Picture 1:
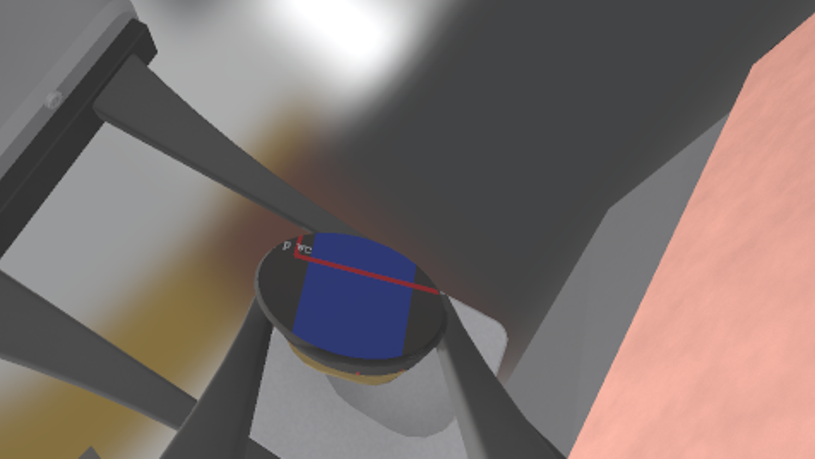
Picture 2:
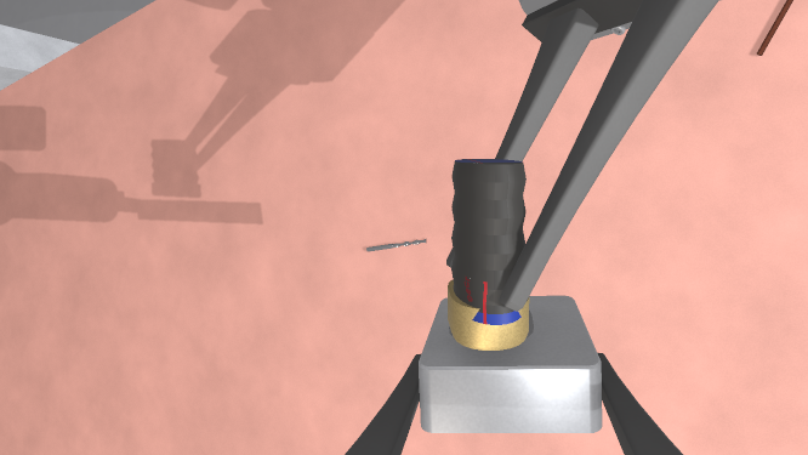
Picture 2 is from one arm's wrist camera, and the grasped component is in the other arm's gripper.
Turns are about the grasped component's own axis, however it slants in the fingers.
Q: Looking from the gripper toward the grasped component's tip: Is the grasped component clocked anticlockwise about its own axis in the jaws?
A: No
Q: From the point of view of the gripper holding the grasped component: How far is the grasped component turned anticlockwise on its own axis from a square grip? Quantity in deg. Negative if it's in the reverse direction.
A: -15
